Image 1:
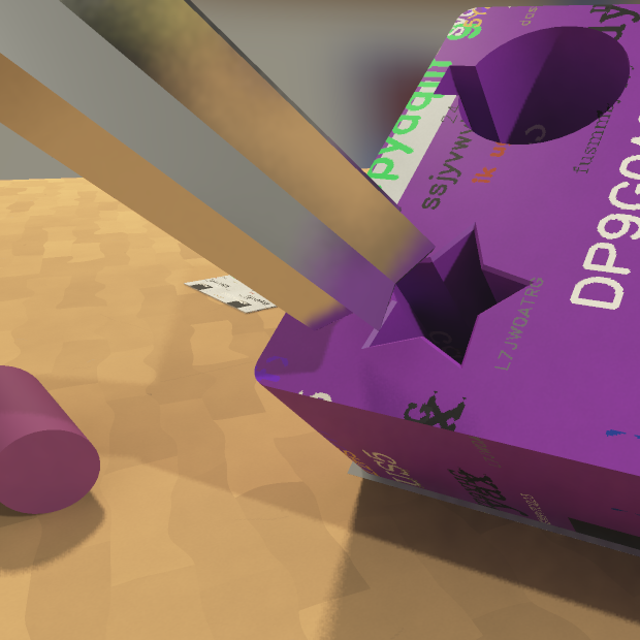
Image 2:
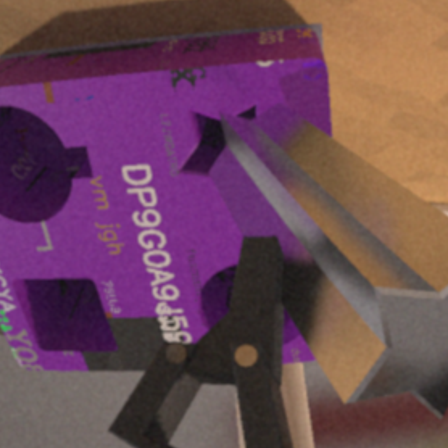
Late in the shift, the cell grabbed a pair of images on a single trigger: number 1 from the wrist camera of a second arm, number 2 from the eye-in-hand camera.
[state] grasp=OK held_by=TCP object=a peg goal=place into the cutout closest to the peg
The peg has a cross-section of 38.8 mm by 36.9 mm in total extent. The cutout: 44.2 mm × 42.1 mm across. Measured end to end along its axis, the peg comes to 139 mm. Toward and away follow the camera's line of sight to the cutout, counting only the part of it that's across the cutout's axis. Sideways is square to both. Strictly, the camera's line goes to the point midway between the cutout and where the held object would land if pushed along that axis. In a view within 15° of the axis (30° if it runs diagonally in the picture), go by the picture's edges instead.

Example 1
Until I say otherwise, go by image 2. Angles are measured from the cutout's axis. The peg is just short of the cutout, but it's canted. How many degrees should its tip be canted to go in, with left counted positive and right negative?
-14°

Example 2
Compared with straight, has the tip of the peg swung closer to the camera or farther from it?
farther

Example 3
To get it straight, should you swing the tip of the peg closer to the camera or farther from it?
closer

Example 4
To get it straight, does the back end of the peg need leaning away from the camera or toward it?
Away from the camera

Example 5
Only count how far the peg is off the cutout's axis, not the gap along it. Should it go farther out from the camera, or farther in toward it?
Farther out from the camera, 8.7 mm.

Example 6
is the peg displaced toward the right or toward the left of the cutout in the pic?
toward the right

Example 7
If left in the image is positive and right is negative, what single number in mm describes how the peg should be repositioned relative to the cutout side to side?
+10.1 mm
